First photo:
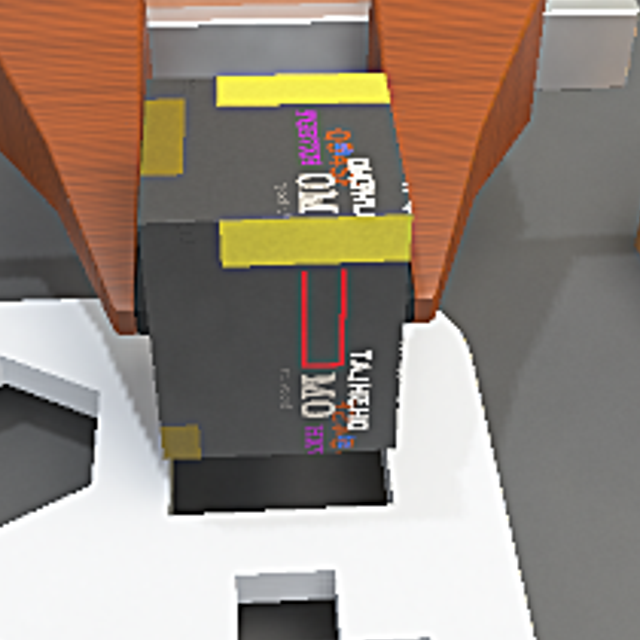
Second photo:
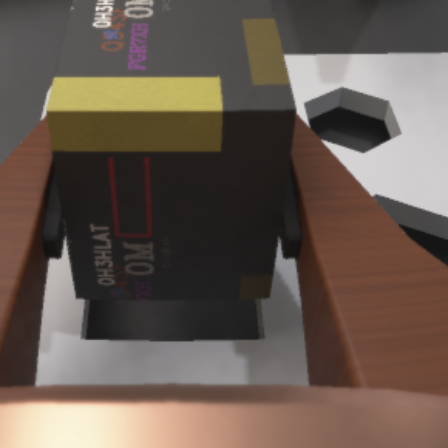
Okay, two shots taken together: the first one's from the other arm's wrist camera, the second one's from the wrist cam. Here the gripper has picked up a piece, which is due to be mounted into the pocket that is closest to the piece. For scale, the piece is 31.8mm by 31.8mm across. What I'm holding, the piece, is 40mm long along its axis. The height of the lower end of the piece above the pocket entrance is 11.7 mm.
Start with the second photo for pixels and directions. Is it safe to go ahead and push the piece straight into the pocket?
Yes. It's lined up and straight, so push it straight in.

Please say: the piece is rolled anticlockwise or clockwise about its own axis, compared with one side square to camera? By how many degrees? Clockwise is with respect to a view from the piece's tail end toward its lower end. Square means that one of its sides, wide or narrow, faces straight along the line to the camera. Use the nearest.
Clockwise, 0.3 degrees
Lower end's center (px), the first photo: [275, 374]
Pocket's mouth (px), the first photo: [277, 428]
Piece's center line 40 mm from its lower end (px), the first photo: [270, 143]
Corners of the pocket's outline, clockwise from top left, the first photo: [172, 360], [372, 352], [394, 504], [168, 516]
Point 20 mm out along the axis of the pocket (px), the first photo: [274, 331]
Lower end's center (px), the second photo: [172, 230]
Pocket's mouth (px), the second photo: [172, 270]
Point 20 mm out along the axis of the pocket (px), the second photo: [172, 199]
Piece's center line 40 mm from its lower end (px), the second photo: [171, 43]
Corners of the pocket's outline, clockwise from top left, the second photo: [94, 209], [250, 209], [265, 339], [80, 339]
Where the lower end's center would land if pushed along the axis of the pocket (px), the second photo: [172, 269]
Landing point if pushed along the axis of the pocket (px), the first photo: [277, 429]
